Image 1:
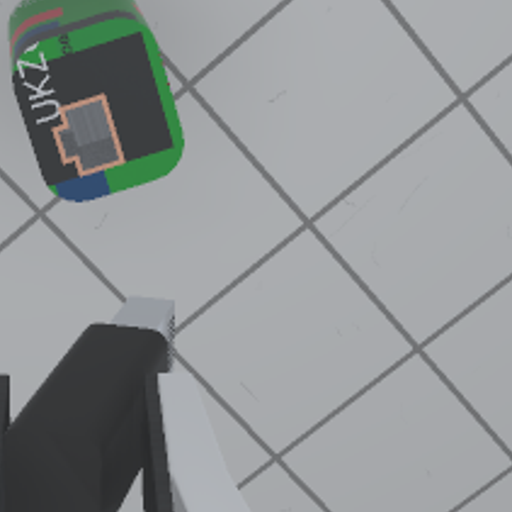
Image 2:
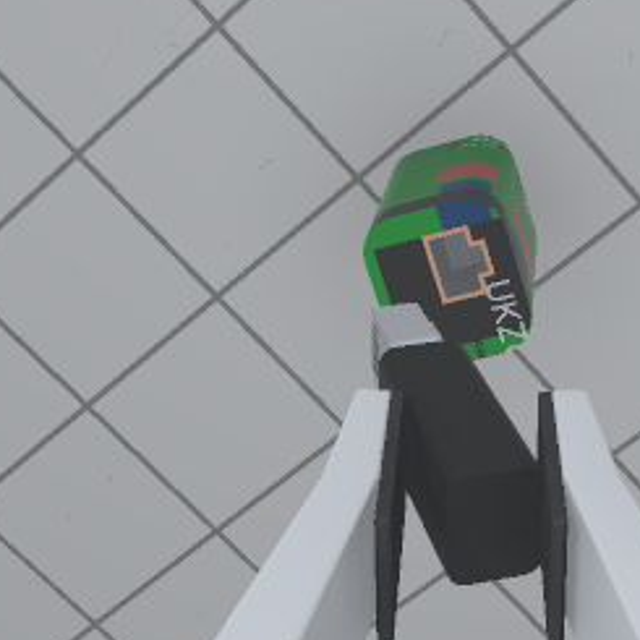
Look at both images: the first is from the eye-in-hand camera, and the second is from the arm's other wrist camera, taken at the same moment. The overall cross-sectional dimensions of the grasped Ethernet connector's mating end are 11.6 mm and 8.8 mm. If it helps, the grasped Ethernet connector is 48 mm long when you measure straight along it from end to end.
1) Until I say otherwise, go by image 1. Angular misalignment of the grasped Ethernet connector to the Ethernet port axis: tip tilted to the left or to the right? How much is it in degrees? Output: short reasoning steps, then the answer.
Tip at (152, 335)
30 mm back along its center line: (94, 423)
If it were straight, that would be at (181, 440)
The difference has a component of 79.2 px to the left
At about 8.08 px/mm, that's 79.2 / 8.08 = 9.8 mm
Its tail end leans asin(9.8 / 30) = 19° that way, so its tip points to the right
=> 19 deg right
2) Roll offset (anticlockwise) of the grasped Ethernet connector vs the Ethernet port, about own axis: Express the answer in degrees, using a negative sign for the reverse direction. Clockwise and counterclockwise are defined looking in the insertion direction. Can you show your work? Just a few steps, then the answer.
Across its tip, its midline runs from (122, 331) to (181, 338)
Matched to the Ethernet port, that would run from (123, 339) to (180, 330)
So it's rolled about 17° clockwise
=> -17
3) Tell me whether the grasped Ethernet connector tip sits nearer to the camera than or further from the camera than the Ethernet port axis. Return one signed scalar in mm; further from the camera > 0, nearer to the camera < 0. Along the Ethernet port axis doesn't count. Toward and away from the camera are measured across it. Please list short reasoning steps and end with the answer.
Image 1: tip at (152, 335), Ethernet port at (91, 135)
Image 2: tip at (394, 340), Ethernet port at (455, 265)
Let g be the gap along the axis, d the offset away from image 1's camera, and s the offset to the right in image 1
s ≈ 1.0 mm
In image 1 it looks 29.9 mm out along the axis: 0.3 g + 0.95 d - 0.01 s = 29.9
In image 2 it looks 12.4 mm out along the axis: 0.37 g - 0.84 d + 0.41 s = 12.4
Solving: g = 60.5 mm, d = 12.4 mm
=> 12.4
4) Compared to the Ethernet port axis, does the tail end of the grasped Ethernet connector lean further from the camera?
No
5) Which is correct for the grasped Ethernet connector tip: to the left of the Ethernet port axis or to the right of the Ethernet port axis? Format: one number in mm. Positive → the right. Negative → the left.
1.0
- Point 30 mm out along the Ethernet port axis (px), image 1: (106, 188)
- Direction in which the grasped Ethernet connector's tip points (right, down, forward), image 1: [0.30, -0.31, 0.90]
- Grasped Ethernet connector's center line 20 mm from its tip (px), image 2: (431, 408)
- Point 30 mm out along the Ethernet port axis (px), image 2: (441, 329)
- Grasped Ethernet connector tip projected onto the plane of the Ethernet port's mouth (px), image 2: (433, 205)
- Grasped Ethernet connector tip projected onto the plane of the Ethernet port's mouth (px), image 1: (113, 194)
